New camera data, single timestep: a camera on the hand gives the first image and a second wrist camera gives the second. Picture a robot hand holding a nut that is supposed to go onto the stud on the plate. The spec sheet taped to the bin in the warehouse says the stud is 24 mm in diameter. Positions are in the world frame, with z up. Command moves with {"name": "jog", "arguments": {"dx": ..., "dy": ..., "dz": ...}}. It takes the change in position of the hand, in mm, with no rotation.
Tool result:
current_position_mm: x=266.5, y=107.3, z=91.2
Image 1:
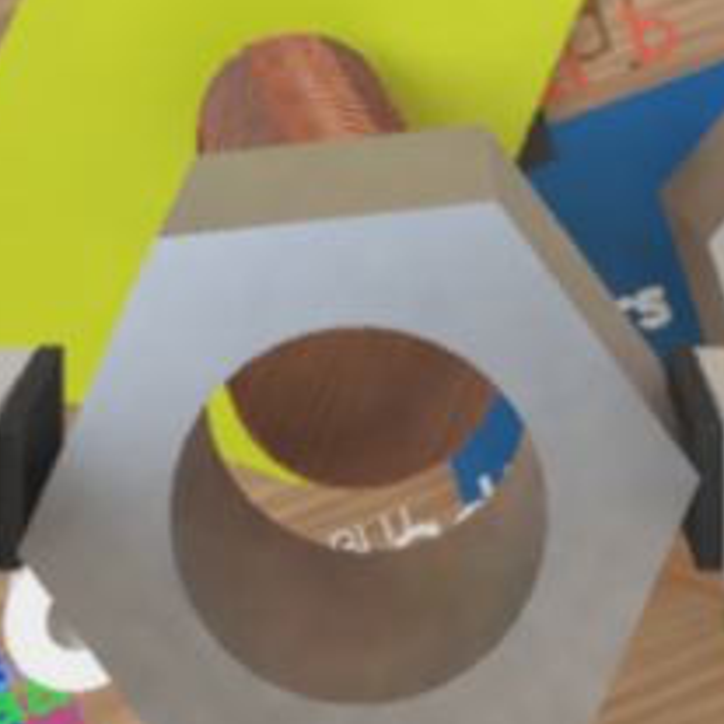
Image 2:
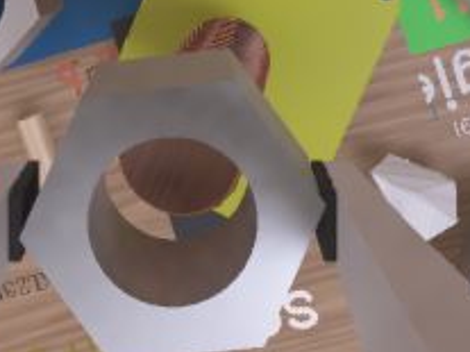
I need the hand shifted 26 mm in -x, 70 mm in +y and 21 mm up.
{"name": "jog", "arguments": {"dx": -26.0, "dy": 70.0, "dz": 21.0}}
